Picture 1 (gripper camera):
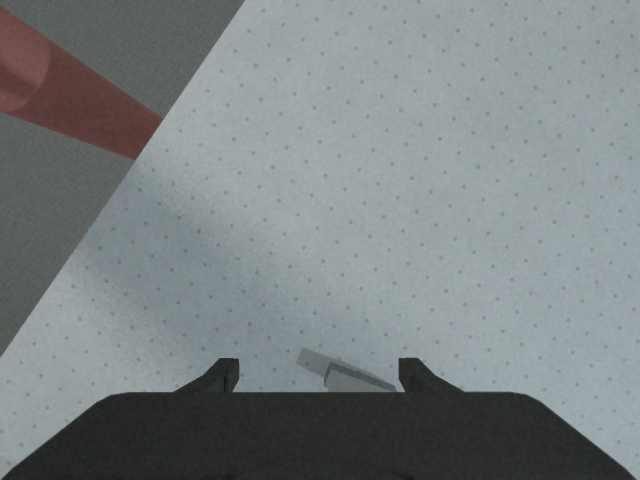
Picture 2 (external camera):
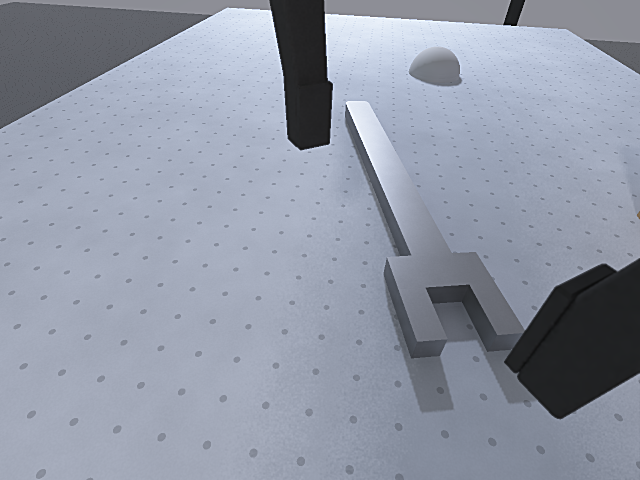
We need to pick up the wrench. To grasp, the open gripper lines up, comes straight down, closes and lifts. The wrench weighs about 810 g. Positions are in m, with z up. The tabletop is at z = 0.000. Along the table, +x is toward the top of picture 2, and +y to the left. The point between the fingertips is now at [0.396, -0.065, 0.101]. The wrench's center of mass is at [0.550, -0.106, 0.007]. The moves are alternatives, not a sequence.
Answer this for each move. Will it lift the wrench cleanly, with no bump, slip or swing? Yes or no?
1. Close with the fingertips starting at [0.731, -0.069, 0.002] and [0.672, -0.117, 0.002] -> No
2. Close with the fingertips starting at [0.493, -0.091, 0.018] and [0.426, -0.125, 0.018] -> No
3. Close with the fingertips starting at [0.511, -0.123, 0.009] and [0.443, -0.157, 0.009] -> No
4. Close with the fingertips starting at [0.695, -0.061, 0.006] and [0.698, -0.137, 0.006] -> No
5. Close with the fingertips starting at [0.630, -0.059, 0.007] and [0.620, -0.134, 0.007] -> No
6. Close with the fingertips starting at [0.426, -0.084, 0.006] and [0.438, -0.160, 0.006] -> No
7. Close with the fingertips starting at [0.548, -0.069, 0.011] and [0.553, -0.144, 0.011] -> Yes
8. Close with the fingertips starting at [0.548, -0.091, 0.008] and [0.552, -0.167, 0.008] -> Yes
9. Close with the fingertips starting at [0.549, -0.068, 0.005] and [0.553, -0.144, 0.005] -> Yes
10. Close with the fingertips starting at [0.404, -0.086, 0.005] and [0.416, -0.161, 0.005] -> No
